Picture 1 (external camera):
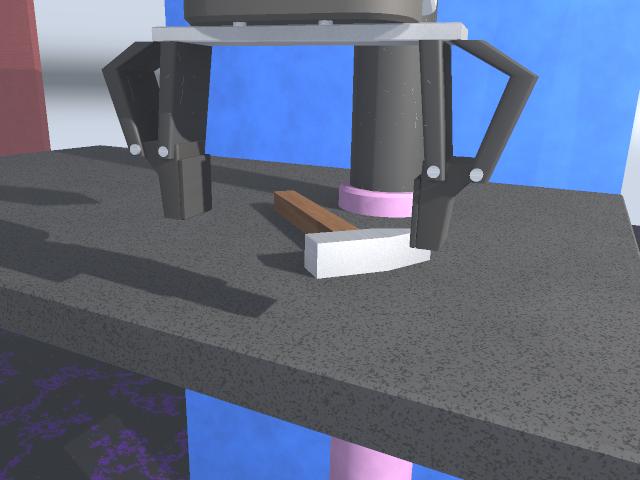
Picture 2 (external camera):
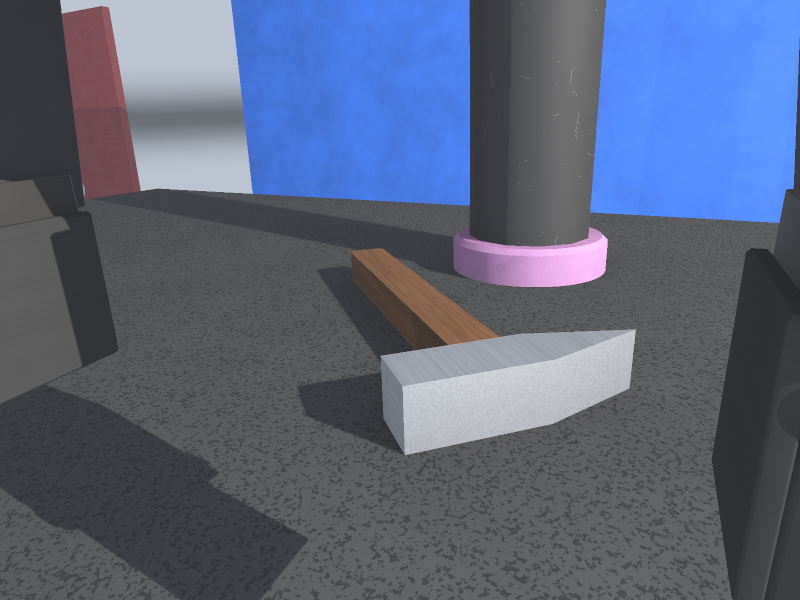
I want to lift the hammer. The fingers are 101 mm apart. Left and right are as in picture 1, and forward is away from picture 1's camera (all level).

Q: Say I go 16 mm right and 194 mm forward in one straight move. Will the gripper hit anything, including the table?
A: No.
